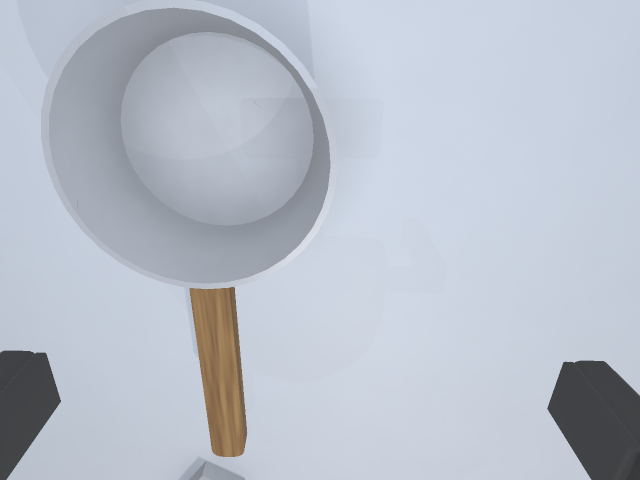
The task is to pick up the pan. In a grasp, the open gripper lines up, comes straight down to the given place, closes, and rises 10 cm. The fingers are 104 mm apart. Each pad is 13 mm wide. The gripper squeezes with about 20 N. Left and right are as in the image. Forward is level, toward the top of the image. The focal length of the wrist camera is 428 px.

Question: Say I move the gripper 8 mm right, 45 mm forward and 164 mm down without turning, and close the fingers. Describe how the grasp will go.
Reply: It swings in the fingers, since they grip too far from its center of mass.
